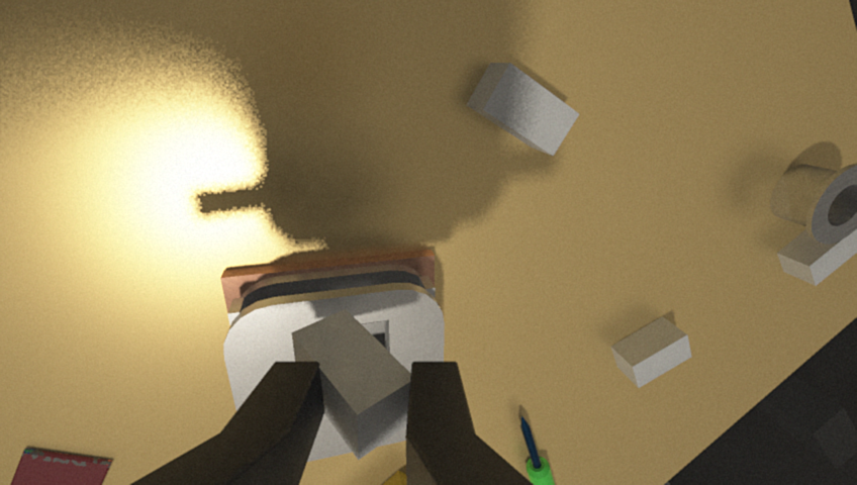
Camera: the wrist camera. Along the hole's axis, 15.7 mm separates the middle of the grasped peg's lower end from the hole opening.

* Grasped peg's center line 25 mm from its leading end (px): [380, 410]
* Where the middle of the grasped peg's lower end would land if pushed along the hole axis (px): [320, 308]
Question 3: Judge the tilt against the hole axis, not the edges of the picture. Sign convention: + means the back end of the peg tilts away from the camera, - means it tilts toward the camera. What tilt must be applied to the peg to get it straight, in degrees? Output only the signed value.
-9
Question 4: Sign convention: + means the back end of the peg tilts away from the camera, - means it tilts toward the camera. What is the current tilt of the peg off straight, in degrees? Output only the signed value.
+9
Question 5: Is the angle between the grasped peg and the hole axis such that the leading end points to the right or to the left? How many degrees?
Left, 26 deg
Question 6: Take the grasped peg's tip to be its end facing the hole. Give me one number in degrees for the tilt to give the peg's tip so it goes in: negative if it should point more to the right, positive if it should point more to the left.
-26°
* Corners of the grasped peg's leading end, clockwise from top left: [291, 332], [345, 308], [347, 350], [296, 375]
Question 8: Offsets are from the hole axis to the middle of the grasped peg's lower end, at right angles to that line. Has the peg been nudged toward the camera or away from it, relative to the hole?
Toward it
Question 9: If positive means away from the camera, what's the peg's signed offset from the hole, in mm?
-15.5 mm
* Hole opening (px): [362, 347]
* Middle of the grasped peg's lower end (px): [321, 342]
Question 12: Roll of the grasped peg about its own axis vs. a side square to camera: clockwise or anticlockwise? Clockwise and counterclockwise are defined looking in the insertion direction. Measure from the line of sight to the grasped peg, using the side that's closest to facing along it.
Clockwise
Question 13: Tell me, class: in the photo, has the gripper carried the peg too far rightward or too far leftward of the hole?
It has carried it too far leftward.
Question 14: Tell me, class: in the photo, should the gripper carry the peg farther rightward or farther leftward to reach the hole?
It should carry it farther rightward.
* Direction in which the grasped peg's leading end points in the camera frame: [-0.66, -0.41, 0.62]
